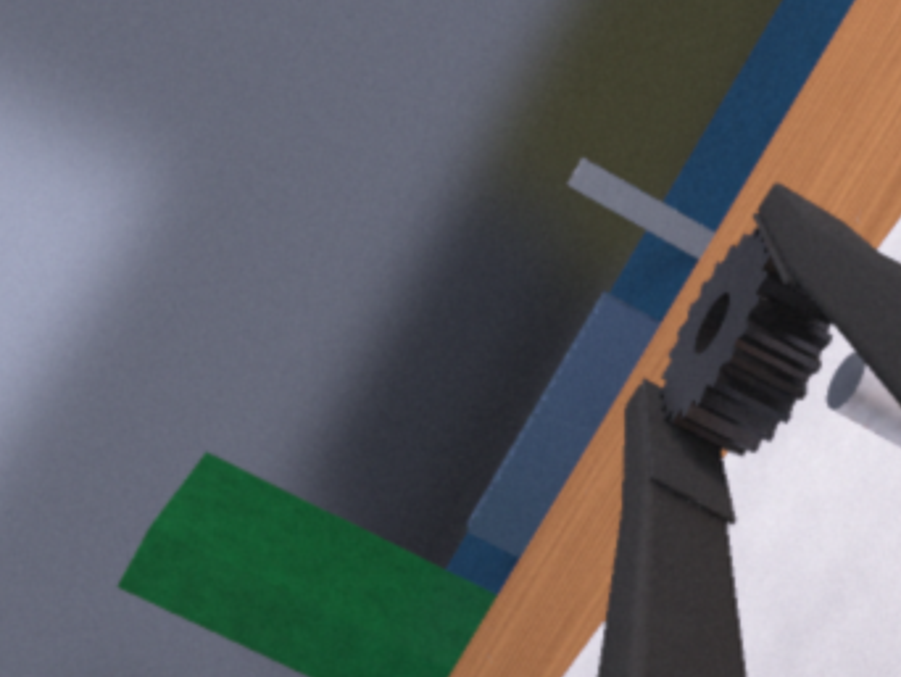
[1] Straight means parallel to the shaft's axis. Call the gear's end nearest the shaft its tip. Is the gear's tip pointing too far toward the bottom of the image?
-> No

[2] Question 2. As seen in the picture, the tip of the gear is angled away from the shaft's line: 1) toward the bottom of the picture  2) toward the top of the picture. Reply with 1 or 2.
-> 2

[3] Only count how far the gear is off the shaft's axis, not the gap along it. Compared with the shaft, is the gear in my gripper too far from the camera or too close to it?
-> It's too far from the camera.

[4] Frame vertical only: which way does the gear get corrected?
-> Toward the top

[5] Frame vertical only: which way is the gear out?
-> Toward the bottom
